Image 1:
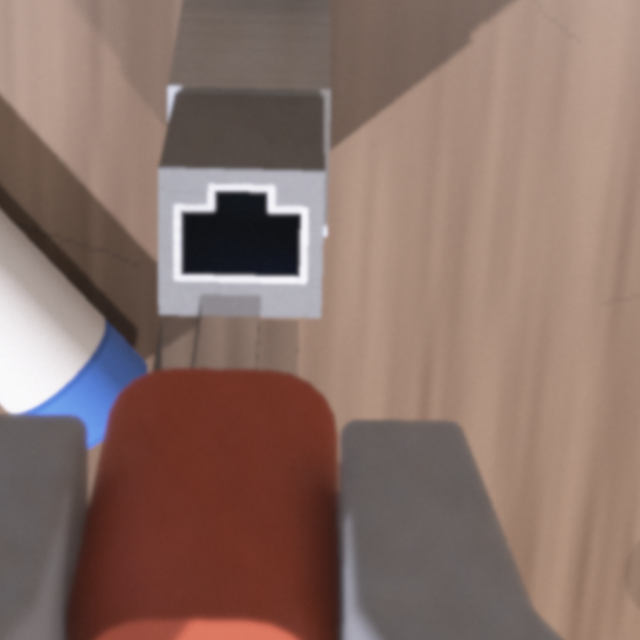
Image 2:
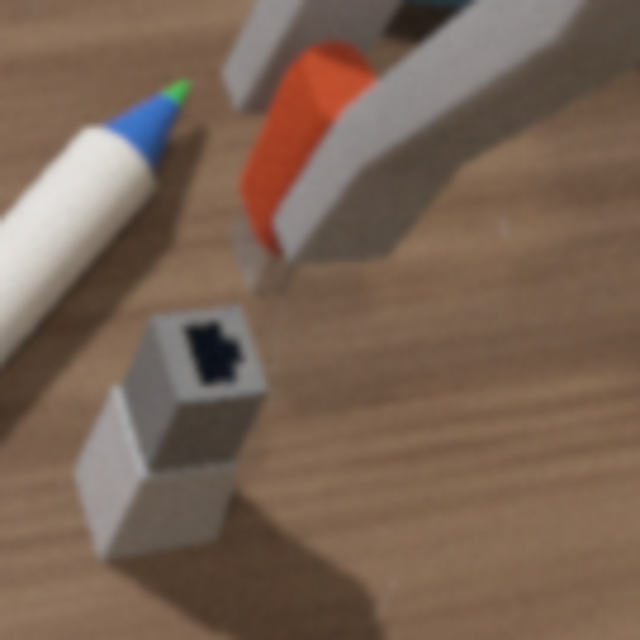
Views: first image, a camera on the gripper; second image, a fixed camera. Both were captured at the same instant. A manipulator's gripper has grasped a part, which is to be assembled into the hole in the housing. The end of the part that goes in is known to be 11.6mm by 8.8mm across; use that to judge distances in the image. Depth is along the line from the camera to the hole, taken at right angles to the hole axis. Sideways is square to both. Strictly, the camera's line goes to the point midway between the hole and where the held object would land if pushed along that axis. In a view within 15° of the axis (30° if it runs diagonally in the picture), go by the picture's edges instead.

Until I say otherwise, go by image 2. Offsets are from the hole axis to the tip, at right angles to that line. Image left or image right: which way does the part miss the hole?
Image right
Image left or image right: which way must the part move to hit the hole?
Image left
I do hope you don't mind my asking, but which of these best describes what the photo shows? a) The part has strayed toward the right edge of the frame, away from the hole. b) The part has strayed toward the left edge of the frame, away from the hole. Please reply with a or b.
a
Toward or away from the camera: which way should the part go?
Toward the camera
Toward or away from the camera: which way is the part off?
Away from the camera
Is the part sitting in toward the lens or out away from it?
out
